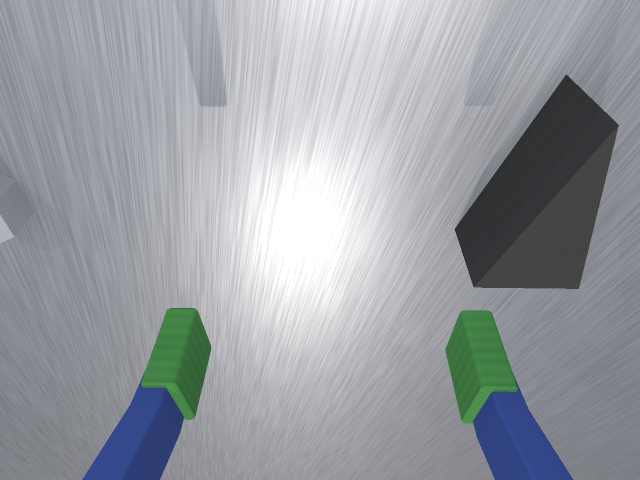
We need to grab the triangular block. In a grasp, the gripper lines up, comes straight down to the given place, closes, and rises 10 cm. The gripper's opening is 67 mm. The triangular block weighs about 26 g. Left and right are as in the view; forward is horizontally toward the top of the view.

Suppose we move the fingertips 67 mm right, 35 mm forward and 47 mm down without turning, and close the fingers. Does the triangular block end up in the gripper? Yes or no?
Yes

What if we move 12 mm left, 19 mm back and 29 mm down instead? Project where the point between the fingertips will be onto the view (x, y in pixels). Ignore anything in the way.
(293, 288)

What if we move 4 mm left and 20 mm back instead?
(313, 366)

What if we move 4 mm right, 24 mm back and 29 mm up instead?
(341, 477)

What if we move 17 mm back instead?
(327, 361)
